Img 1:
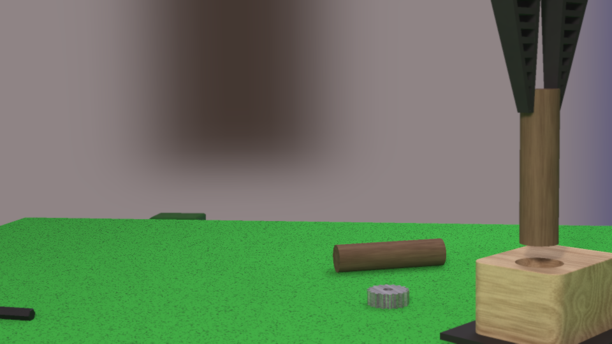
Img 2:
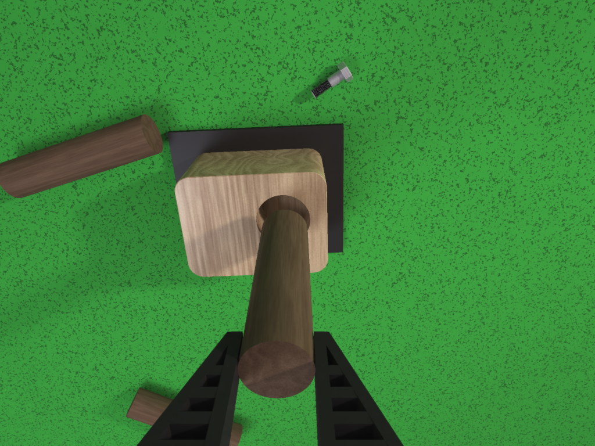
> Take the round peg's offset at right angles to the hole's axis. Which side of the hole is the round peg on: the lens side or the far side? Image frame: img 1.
the lens side
